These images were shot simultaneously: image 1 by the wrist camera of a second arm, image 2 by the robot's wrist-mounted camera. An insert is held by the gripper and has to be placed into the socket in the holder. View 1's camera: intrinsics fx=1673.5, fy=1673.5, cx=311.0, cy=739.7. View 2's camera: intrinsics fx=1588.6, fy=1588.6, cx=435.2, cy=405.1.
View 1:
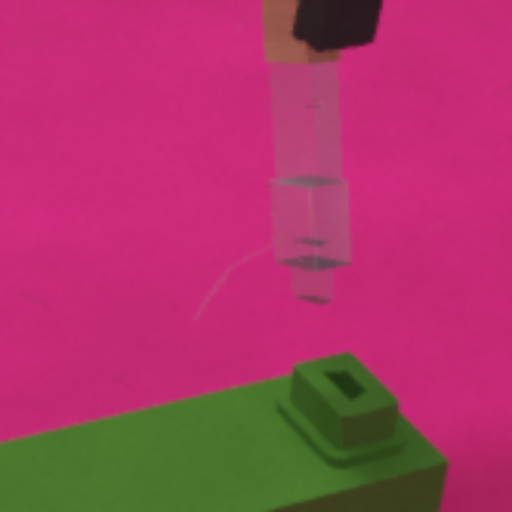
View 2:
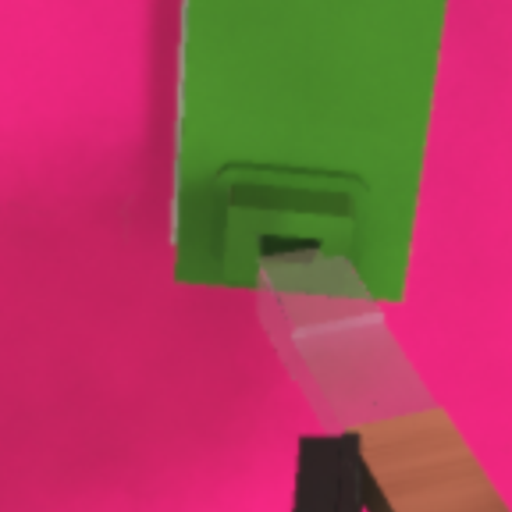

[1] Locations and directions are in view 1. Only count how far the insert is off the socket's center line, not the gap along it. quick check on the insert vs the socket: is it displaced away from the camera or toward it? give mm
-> toward the camera, 5 mm

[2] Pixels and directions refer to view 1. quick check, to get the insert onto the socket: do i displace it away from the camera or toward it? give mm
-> away from the camera, 5 mm

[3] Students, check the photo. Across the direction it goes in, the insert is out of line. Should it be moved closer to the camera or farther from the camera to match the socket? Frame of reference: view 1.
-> Farther

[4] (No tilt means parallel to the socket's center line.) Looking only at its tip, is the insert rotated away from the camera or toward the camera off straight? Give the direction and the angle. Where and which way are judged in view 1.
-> Toward the camera, 18°

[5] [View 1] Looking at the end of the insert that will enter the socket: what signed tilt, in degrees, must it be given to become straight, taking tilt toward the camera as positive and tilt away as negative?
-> -18°

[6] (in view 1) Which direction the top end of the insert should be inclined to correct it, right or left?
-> It should be inclined to the right.

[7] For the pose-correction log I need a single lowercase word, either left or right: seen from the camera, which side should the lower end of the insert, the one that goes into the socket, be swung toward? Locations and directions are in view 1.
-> left

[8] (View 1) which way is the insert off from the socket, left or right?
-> left
